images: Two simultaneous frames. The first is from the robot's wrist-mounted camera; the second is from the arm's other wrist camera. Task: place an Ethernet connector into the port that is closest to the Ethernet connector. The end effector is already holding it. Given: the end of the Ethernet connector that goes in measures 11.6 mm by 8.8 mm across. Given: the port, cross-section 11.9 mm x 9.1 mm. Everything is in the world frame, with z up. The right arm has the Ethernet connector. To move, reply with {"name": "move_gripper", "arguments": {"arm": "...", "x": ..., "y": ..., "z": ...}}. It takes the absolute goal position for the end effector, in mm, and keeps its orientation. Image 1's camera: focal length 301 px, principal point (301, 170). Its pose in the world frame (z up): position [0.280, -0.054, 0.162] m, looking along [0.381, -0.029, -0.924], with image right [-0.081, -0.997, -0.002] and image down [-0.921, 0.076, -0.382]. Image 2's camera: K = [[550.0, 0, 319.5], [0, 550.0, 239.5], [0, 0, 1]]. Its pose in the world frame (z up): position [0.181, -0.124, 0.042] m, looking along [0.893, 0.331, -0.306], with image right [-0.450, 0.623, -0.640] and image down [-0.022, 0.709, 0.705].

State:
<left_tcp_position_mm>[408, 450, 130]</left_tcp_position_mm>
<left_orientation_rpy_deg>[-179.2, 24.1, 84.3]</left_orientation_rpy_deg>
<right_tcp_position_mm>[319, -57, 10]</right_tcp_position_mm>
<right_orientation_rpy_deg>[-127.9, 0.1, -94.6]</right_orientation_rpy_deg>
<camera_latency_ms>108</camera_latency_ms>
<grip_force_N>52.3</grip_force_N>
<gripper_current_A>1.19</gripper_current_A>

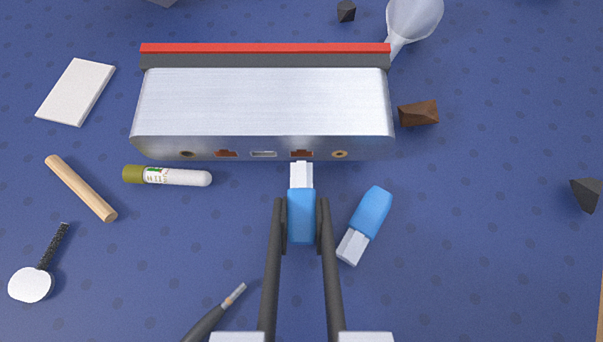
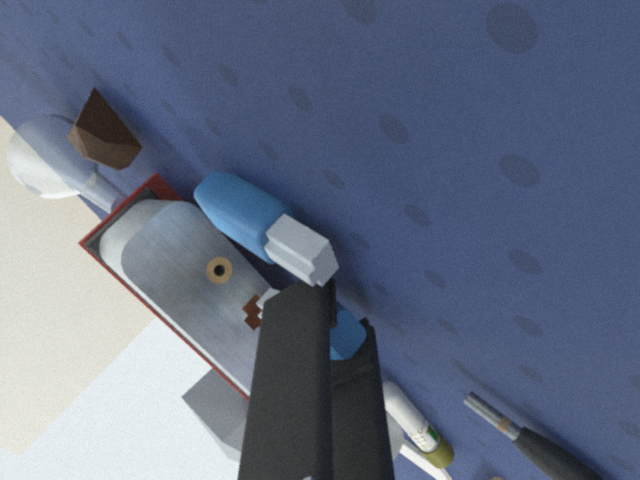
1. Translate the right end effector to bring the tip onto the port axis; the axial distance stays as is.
{"name": "move_gripper", "arguments": {"arm": "right", "x": 319, "y": -57, "z": 14}}
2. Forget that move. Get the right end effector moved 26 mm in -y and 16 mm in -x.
{"name": "move_gripper", "arguments": {"arm": "right", "x": 303, "y": -83, "z": 10}}
